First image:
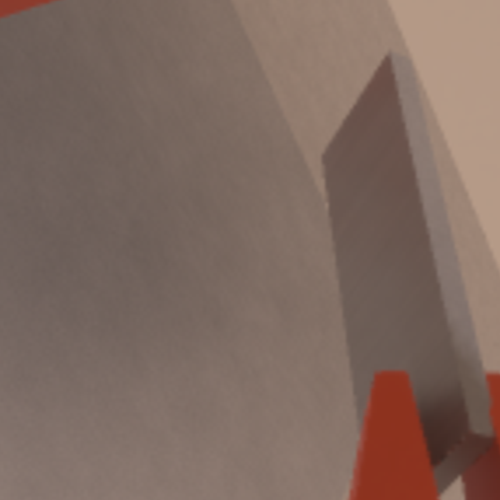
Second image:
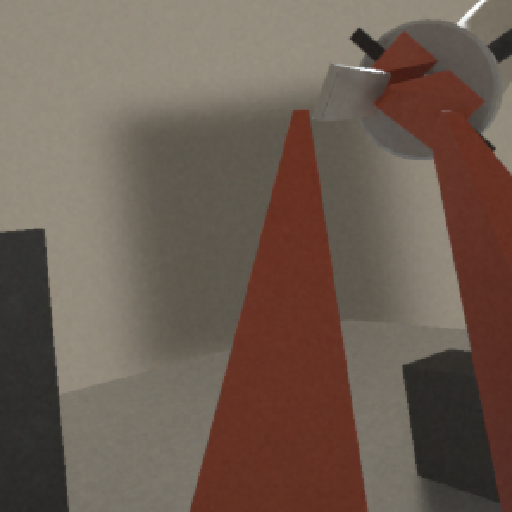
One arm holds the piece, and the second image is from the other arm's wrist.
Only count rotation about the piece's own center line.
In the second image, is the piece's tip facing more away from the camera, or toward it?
toward
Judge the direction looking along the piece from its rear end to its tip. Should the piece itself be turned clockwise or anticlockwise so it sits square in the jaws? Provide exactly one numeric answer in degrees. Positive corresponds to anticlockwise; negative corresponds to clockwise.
22
